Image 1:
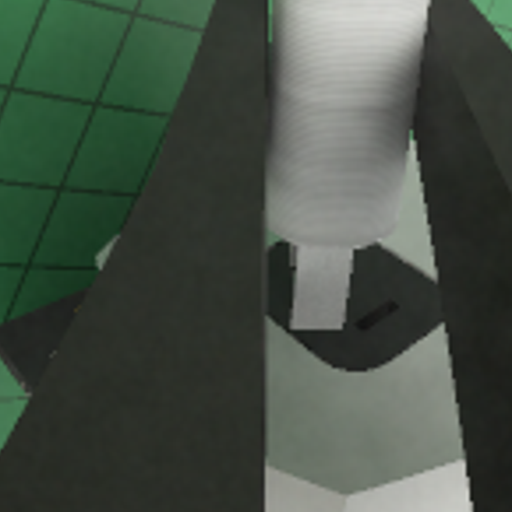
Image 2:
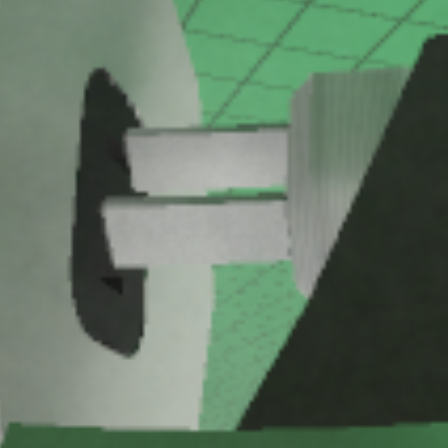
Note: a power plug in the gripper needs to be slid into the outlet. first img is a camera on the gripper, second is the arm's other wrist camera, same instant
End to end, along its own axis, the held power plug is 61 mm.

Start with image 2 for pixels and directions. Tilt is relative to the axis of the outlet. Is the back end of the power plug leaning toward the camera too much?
No

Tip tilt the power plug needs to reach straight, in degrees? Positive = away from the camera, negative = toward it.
+6°

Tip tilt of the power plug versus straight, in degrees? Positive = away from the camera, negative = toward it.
-6°

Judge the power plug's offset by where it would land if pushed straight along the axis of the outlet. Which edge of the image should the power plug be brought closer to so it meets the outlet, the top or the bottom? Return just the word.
bottom

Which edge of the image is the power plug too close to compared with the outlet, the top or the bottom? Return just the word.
top

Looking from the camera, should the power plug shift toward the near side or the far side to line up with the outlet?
Far side

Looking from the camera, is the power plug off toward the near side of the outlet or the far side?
Near side
